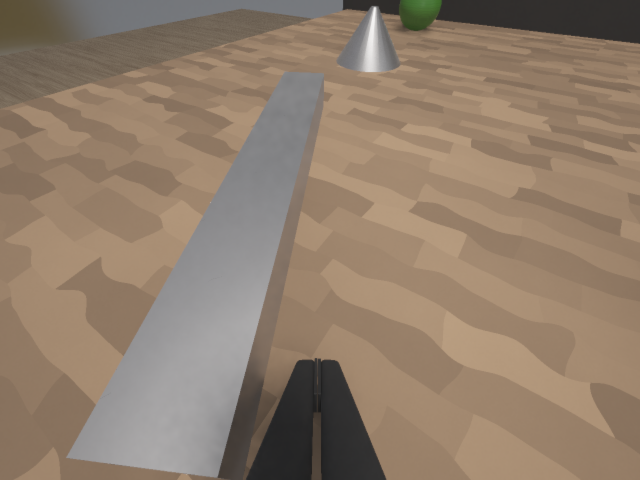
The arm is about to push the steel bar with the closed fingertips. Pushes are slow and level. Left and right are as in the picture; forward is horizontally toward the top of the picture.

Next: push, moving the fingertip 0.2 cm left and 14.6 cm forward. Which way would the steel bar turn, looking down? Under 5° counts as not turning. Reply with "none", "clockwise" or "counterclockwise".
none

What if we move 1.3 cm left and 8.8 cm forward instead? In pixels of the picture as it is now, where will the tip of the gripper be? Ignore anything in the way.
(296, 203)
